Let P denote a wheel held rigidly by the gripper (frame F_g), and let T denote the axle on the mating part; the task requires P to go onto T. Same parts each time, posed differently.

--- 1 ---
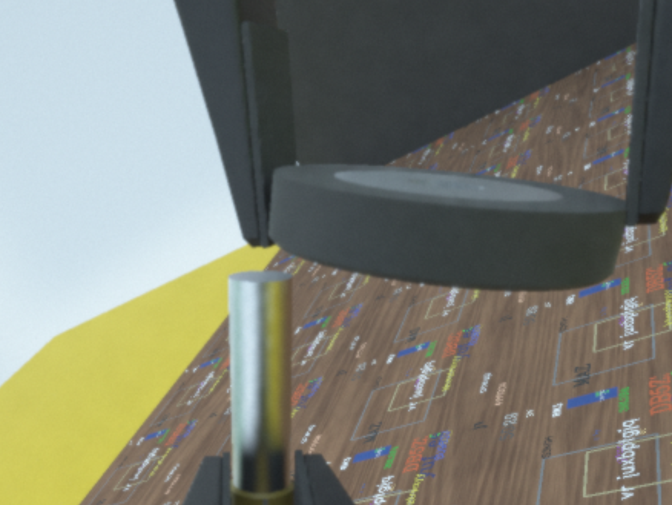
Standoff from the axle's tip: 3.2 mm

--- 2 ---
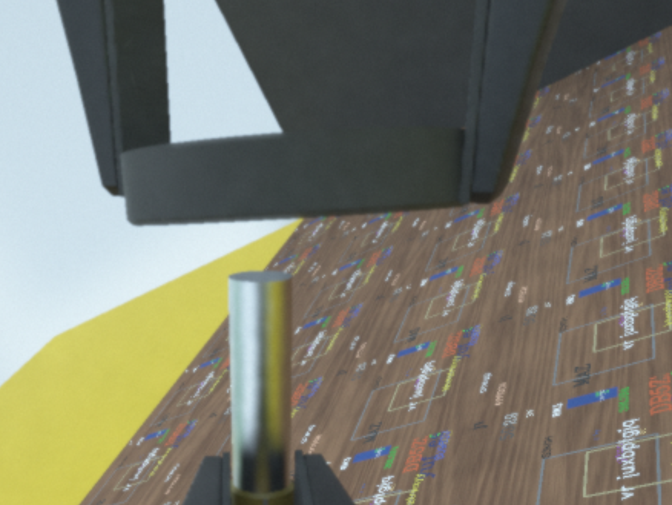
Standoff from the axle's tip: 8.3 mm

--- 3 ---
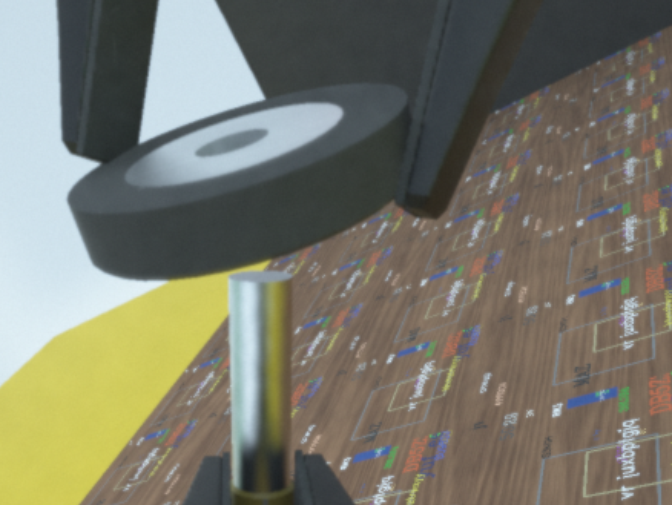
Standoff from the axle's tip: 9.4 mm

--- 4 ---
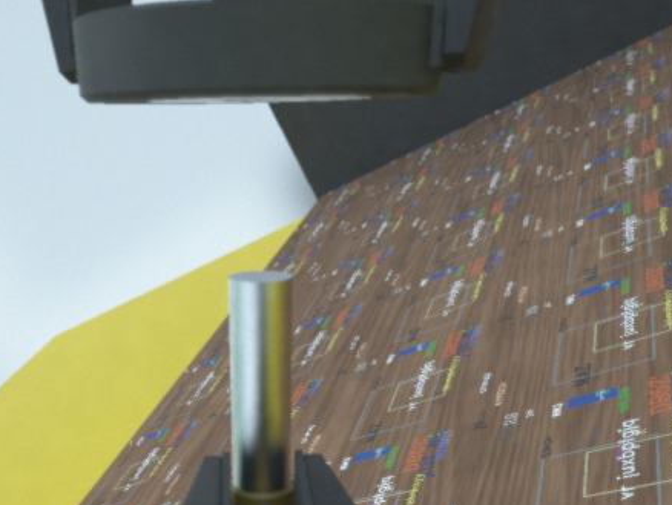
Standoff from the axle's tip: 23.2 mm

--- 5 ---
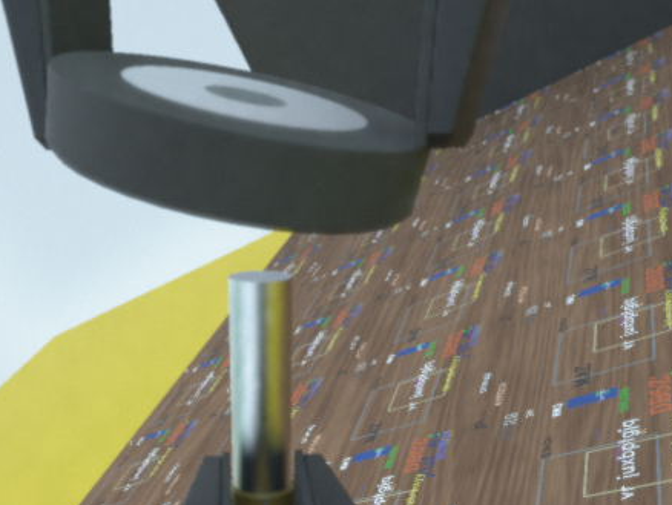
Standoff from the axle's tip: 14.7 mm

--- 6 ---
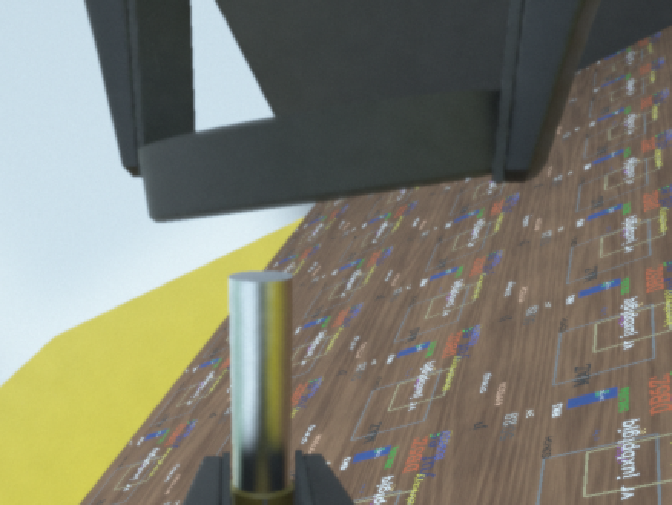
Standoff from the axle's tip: 11.0 mm

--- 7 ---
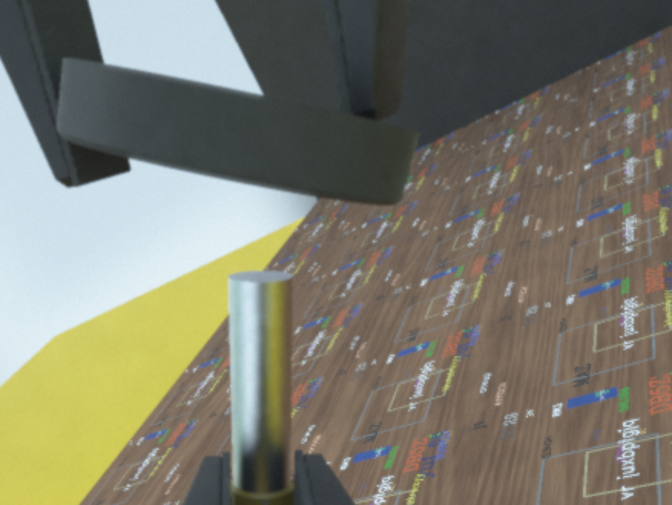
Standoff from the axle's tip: 14.6 mm

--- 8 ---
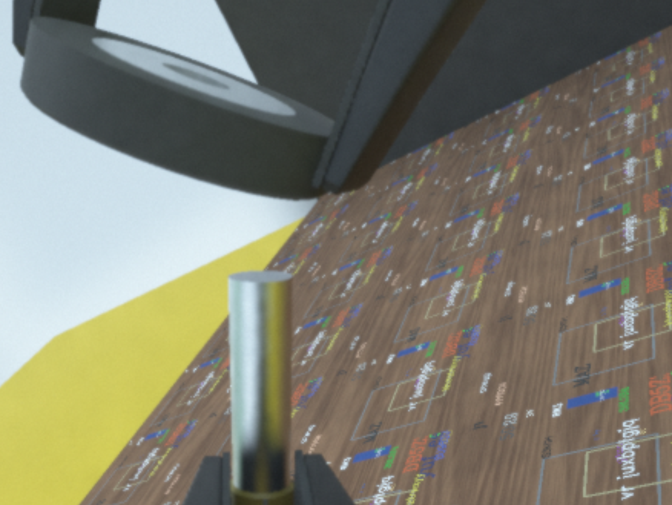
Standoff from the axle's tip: 18.2 mm
